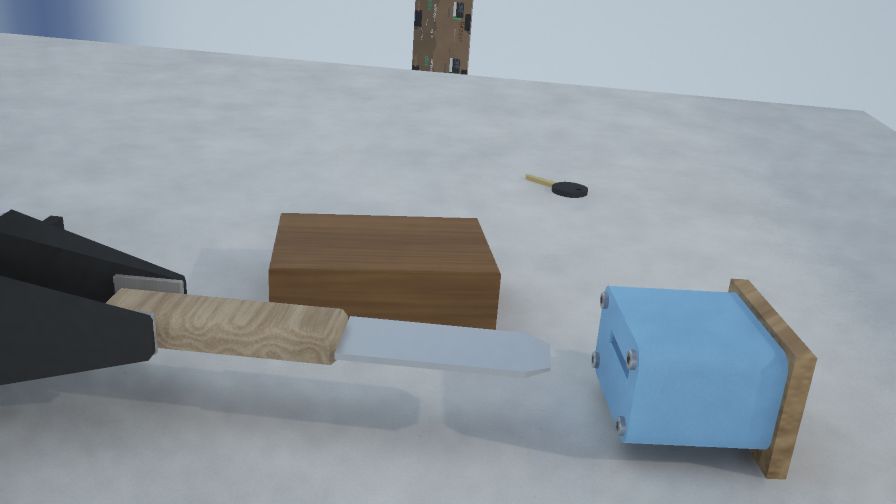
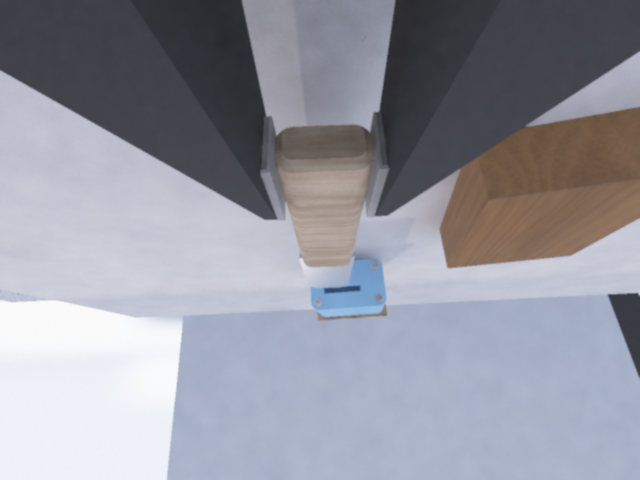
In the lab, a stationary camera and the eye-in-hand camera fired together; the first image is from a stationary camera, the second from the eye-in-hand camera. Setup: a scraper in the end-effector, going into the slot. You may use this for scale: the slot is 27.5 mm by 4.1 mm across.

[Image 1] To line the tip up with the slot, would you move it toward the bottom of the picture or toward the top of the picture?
up
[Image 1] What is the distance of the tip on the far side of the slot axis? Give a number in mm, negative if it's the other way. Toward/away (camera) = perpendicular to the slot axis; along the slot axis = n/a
-8.0
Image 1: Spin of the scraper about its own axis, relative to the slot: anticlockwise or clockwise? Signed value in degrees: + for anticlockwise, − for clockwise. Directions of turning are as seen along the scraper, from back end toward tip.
-2
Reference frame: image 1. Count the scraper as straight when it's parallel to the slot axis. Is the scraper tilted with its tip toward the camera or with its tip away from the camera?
It's tilted 6° with its tip toward the camera.
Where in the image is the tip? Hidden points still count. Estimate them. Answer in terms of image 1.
(550, 357)
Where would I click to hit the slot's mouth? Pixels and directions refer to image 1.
(618, 356)
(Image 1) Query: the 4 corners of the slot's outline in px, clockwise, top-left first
(611, 332), (628, 371), (626, 382), (609, 342)
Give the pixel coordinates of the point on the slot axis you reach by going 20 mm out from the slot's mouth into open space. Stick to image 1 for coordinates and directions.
(559, 353)
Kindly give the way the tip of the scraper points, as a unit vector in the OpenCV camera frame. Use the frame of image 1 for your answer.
[0.99, 0.09, -0.06]
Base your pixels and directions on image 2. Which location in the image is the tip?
(328, 286)
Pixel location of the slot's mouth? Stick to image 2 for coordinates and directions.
(341, 289)
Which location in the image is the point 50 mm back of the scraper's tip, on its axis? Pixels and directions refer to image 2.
(327, 266)
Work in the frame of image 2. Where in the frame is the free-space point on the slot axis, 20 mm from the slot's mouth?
(339, 283)
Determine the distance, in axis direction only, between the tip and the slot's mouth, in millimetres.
24.5 mm
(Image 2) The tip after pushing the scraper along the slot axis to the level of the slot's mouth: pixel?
(331, 293)
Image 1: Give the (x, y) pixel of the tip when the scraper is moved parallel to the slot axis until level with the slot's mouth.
(624, 360)
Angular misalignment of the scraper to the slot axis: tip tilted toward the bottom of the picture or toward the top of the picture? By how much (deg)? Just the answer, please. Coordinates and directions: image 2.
down, 1 degree
